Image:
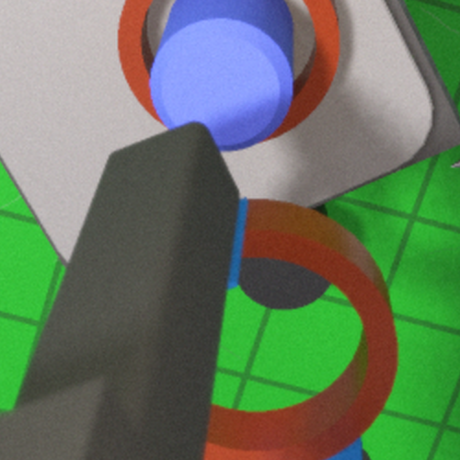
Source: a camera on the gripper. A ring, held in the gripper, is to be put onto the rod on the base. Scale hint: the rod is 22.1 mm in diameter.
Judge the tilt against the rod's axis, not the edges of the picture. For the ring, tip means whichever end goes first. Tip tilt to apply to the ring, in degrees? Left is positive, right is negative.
-2°

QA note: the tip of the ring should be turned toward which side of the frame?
Right

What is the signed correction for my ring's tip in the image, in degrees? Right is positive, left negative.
2°

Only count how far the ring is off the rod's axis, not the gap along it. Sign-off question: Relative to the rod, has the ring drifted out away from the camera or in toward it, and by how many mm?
Out away from the camera, 22.2 mm

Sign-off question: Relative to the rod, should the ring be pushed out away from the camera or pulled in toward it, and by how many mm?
In toward the camera, 22.2 mm

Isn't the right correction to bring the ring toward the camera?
Yes

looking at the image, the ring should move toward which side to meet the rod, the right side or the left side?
the left side

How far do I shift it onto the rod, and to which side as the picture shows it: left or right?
8.5 mm to the left

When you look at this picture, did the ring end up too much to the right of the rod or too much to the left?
right
